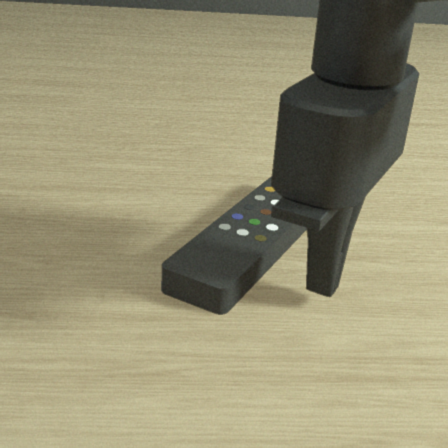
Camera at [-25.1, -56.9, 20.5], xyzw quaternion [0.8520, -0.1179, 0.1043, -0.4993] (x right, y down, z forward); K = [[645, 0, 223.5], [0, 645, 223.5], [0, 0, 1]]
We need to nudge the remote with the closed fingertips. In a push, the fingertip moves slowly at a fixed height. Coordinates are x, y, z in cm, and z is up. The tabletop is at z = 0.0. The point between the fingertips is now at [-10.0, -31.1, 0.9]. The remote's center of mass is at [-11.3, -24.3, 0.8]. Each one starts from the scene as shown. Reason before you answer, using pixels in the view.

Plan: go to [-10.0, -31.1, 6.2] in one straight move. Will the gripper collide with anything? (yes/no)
Path of the gripper's tip: [322, 288] to [336, 201]
Height above the table: 0.9 cm to 6.2 cm
Nothing is in the way.
Answer: no

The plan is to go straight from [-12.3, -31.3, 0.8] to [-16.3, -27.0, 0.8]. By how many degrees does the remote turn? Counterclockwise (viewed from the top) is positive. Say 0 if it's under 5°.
Center of mass: [256, 231]
Path: [282, 296] to [188, 263]
Looking along the push, its line passes 5.5 cm left of the center of mass.
Pushing on the left turns it clockwise.
Answer: -26

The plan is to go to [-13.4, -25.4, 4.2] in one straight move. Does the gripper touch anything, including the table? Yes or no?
Path of the gripper's tip: [322, 288] to [232, 193]
Height above the table: 0.9 cm to 4.2 cm
Nothing is in the way.
Answer: No

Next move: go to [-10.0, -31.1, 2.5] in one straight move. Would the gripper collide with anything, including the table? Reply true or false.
Path of the gripper's tip: [322, 288] to [326, 263]
Height above the table: 0.9 cm to 2.5 cm
Nothing is in the way.
Answer: false
